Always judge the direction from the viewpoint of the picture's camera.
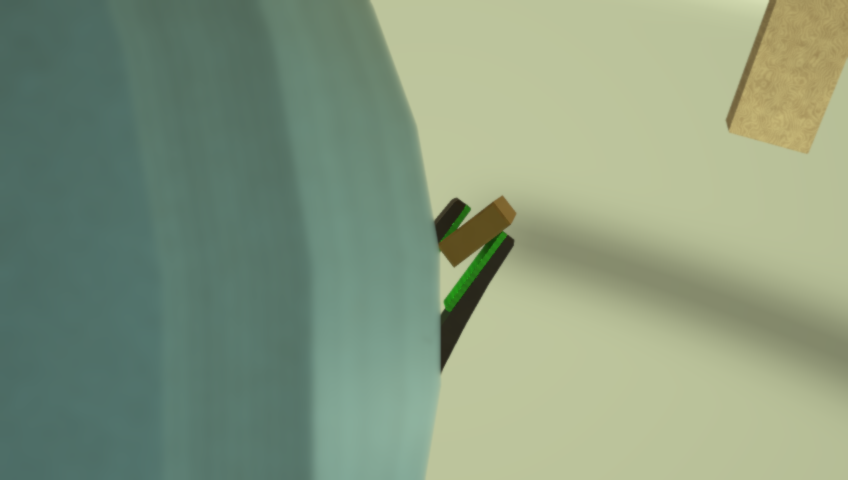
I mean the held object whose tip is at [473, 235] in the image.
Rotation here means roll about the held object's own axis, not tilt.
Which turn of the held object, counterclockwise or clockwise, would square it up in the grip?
Counterclockwise
